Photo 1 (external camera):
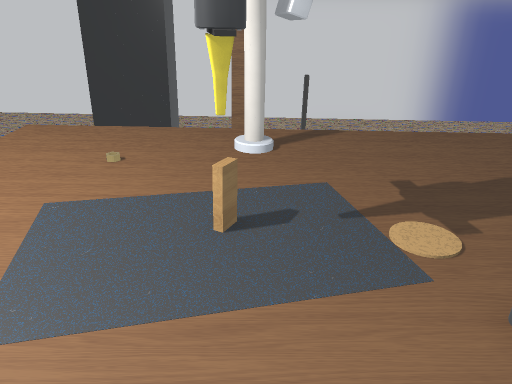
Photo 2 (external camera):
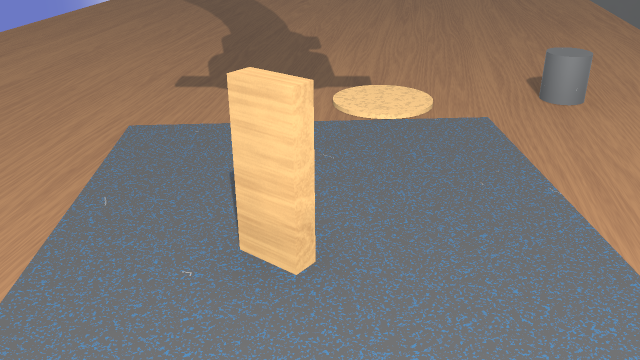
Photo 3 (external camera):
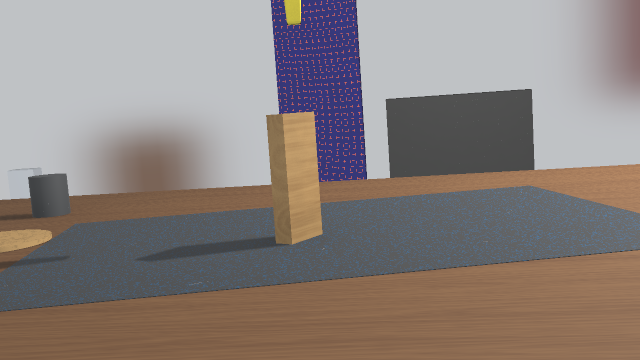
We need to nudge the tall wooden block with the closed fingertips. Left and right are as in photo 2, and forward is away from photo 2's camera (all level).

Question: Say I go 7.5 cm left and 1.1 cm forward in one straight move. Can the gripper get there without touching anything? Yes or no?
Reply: Yes
